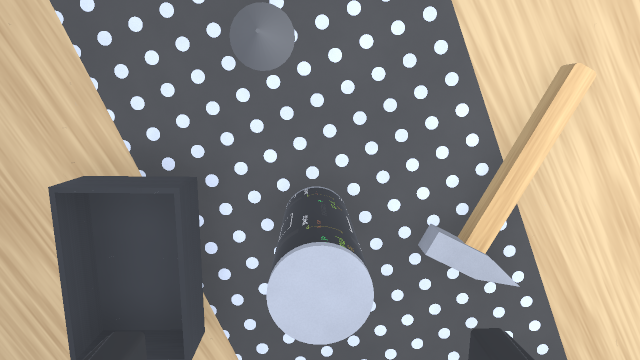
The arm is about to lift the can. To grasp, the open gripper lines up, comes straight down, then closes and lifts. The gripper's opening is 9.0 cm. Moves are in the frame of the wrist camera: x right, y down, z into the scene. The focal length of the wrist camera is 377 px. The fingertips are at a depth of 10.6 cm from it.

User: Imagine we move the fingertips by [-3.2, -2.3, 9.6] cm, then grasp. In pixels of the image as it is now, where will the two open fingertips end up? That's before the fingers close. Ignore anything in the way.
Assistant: [169, 230] and [338, 229]

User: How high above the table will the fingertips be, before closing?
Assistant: 11.1 cm

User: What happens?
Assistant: A finger hits the can on the way in.

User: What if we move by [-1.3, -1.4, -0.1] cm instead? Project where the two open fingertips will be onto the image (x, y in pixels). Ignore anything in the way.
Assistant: [97, 309] and [421, 307]

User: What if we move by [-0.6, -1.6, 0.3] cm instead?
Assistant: [130, 296] and [442, 293]

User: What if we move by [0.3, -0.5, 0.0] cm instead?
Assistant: [158, 339] and [478, 336]

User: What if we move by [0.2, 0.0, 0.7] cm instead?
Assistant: [166, 345] and [466, 342]

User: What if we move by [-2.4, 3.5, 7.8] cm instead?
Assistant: [171, 354] and [356, 352]

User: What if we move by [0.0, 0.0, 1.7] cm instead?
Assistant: [171, 332] and [447, 330]
